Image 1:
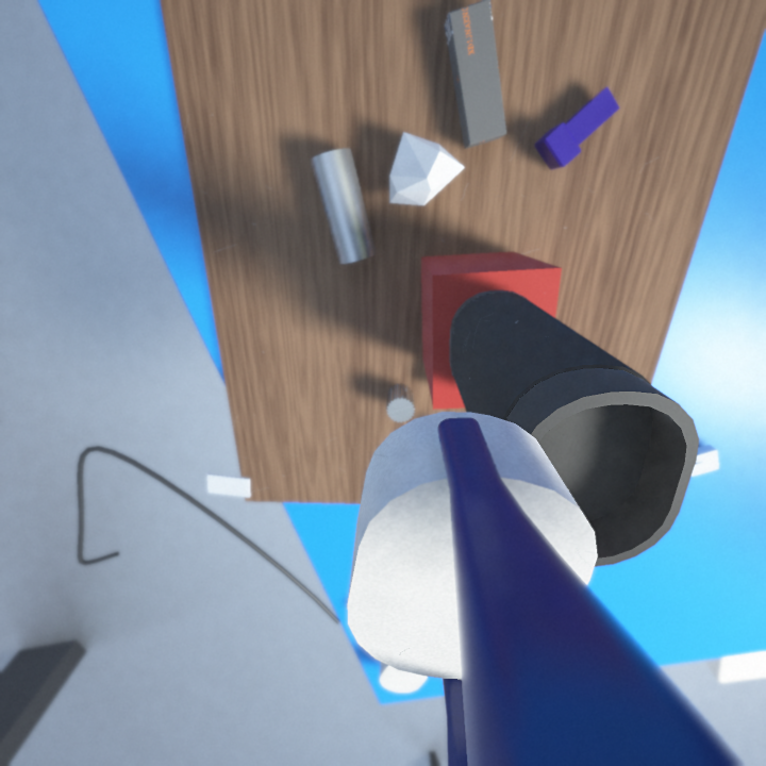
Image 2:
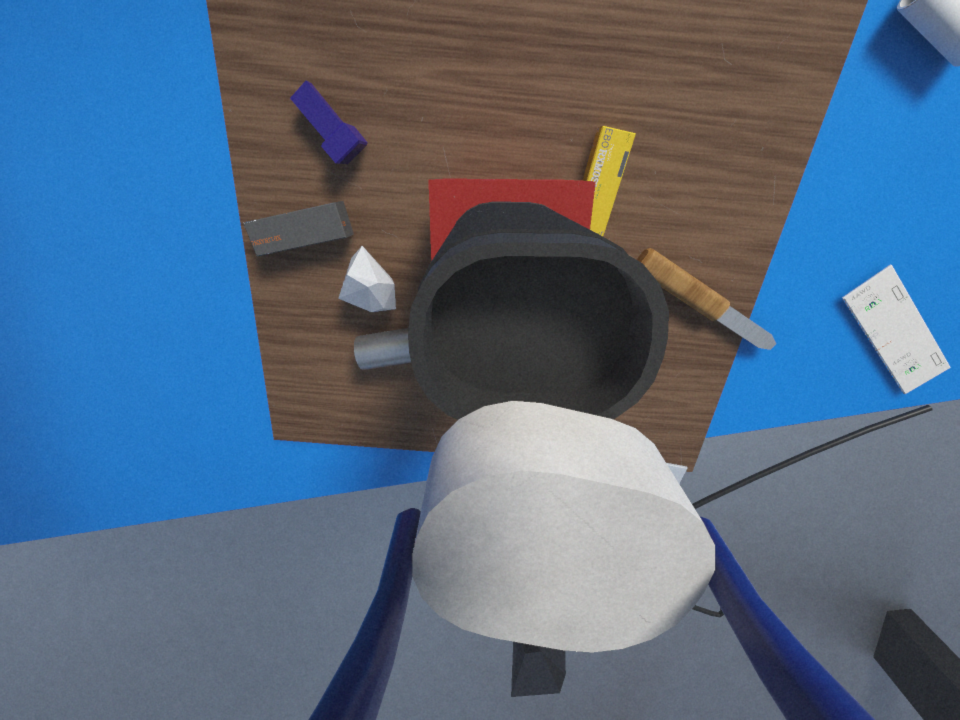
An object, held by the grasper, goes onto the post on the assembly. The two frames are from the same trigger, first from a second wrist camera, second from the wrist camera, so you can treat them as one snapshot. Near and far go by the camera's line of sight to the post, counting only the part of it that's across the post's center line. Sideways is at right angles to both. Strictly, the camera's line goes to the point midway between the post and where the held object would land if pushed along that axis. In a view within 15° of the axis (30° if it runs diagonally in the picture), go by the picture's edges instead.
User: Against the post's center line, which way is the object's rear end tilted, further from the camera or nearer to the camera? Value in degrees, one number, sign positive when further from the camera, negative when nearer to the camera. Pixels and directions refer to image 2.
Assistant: 0
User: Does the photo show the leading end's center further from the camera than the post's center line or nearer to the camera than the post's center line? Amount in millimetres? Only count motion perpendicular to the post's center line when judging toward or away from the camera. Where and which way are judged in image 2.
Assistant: 34.6 mm further
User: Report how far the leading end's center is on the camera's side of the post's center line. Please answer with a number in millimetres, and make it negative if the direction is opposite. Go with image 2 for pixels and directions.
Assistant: -34.6
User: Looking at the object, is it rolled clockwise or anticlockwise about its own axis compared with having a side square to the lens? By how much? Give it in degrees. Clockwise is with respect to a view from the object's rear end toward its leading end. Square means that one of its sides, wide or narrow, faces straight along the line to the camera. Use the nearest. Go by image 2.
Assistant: 26° clockwise
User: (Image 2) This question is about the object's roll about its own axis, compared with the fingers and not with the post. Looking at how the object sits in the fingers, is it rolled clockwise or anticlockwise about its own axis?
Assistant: Clockwise
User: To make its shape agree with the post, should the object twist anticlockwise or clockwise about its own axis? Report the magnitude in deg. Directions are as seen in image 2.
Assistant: 13° anticlockwise
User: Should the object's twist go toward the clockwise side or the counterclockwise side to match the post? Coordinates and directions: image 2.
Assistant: counterclockwise
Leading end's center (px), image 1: (449, 510)
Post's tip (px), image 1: (600, 489)
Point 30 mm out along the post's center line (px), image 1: (692, 612)
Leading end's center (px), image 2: (545, 487)
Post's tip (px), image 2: (536, 345)
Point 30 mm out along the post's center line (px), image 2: (563, 436)
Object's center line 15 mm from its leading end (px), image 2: (555, 541)
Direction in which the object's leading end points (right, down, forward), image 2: [0.02, -0.41, 0.91]
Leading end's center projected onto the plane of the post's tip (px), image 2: (544, 485)
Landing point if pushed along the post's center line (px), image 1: (449, 508)
